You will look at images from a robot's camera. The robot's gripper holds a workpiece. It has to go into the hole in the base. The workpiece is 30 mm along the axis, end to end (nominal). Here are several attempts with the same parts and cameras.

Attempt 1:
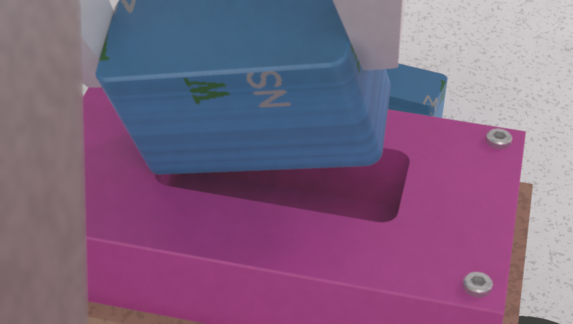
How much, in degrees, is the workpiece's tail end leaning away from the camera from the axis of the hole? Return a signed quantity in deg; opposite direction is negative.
-13
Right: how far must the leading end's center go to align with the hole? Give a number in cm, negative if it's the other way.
0.33
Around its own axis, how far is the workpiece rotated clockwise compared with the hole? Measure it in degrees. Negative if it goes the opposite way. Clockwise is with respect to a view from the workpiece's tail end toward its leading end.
-2
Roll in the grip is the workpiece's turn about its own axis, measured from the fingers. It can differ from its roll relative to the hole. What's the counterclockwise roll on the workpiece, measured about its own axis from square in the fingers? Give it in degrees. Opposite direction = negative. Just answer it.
0

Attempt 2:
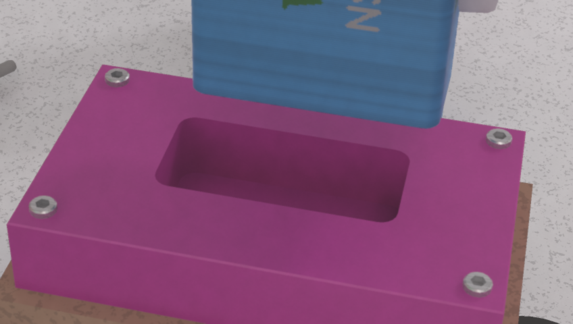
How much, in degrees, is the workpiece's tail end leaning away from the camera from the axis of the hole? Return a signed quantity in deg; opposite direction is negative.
2
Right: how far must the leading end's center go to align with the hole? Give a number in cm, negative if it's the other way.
-0.70
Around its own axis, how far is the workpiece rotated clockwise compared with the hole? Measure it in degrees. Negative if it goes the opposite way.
1

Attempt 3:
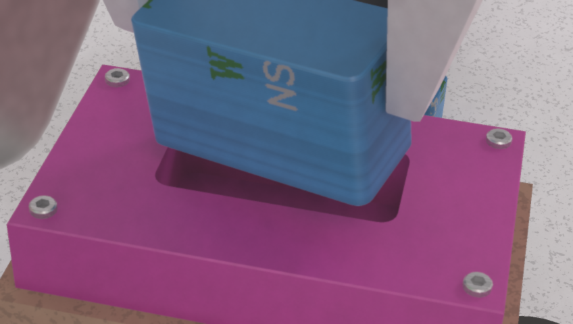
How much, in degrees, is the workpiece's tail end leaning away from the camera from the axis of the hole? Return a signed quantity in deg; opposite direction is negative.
-2
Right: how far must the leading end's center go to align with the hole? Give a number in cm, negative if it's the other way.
0.07
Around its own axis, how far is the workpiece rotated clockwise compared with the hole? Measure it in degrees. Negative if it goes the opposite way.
17
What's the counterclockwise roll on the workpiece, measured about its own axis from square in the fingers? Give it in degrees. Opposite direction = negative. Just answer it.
-4

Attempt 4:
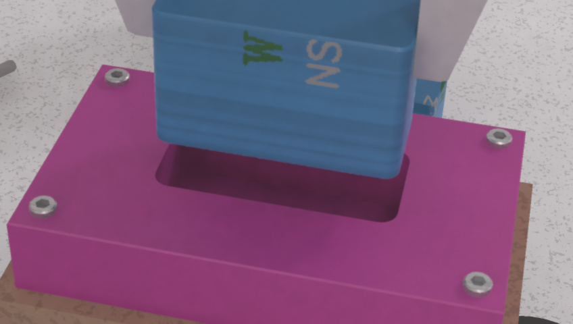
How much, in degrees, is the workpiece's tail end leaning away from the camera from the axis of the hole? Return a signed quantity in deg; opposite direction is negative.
0
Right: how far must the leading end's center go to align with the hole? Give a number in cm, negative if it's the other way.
0.00
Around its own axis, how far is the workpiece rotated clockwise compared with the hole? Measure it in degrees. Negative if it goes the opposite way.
0
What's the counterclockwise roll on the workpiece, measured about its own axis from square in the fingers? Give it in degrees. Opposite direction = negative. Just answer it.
0

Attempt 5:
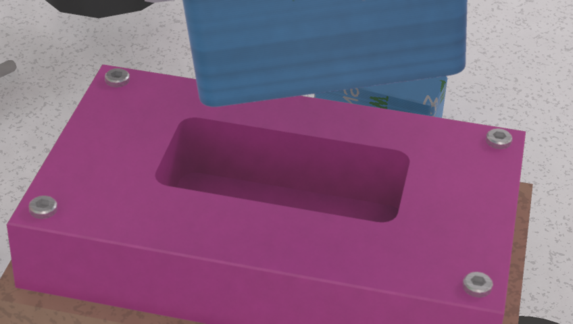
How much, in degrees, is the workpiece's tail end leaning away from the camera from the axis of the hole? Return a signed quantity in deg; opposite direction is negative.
-6
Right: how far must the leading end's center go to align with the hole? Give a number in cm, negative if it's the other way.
-0.71
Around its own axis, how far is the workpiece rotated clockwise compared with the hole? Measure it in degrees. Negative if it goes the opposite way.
-19

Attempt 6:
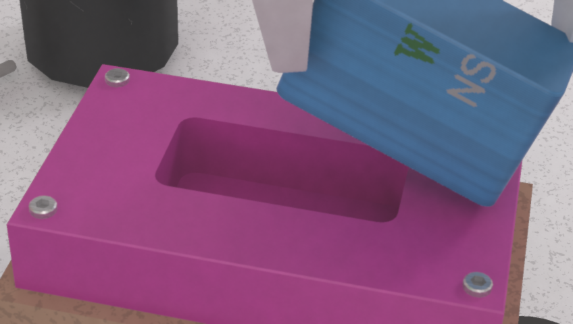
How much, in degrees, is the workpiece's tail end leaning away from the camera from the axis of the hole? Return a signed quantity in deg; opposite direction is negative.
-2
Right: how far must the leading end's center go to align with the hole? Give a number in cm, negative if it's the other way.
-2.23
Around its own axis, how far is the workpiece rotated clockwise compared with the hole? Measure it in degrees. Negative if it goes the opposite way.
9
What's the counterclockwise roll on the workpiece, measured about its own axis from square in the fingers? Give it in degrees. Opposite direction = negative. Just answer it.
-31

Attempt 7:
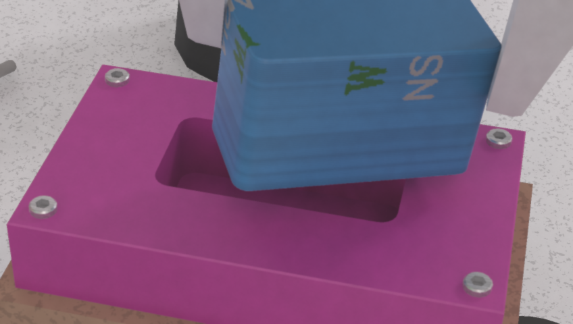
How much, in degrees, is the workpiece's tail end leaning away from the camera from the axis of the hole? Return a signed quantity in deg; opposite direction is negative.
1
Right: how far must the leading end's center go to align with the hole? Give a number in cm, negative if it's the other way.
-1.10
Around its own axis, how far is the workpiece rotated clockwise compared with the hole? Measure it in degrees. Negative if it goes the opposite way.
-28
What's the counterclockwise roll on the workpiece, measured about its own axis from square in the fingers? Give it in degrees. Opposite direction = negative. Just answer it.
28

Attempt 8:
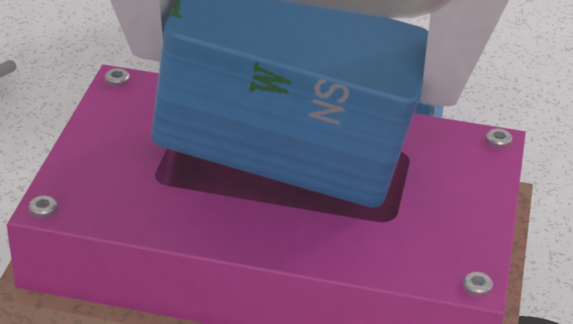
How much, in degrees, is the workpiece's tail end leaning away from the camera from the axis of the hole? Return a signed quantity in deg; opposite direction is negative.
-8
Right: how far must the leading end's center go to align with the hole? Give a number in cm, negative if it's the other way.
0.17
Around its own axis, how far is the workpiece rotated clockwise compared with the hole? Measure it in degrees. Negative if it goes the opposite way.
0
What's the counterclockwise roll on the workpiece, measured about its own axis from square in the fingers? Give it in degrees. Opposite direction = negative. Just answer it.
0
